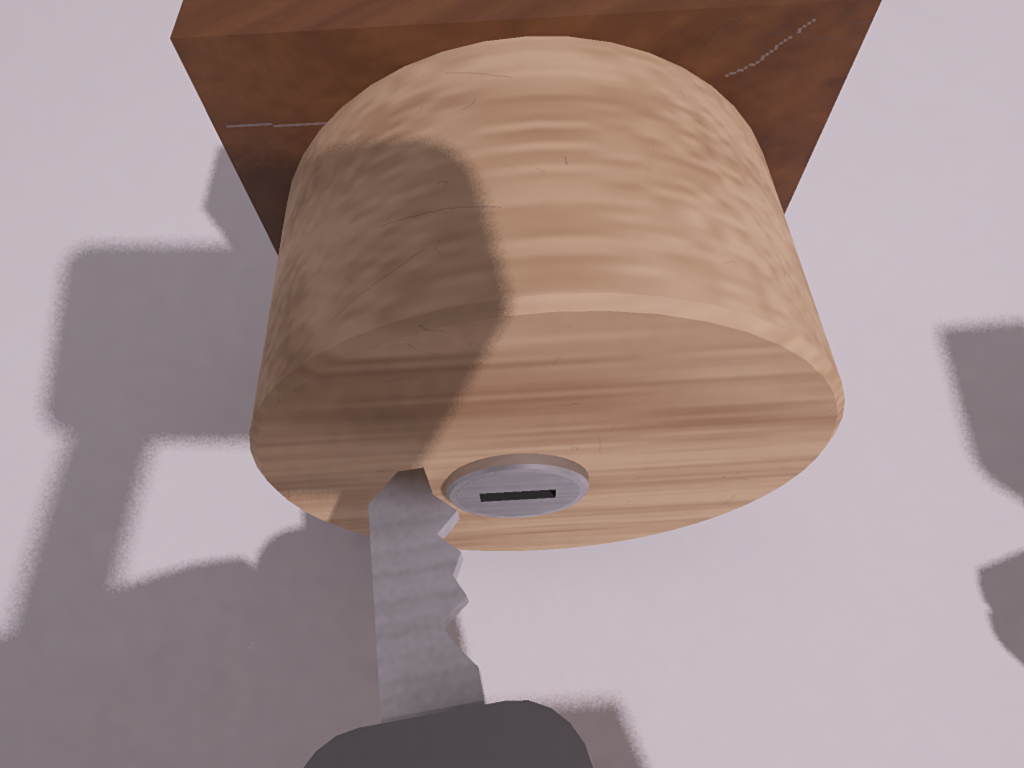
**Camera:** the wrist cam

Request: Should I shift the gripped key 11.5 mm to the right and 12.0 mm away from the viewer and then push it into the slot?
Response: Not yet. Tilt the gripped key's tail end 7 degrees to the left, pivoting on its tip. Then make that move, and push it straight in.
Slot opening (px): [517, 495]
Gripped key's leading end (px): [412, 474]
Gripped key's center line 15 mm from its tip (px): [427, 627]
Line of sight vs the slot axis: 70 degrees
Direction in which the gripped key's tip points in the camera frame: [-0.16, -0.85, 0.50]
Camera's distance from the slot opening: 8.1 cm
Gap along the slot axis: 1.9 mm
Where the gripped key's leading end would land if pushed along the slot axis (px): [413, 457]
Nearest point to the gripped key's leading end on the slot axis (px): [518, 510]
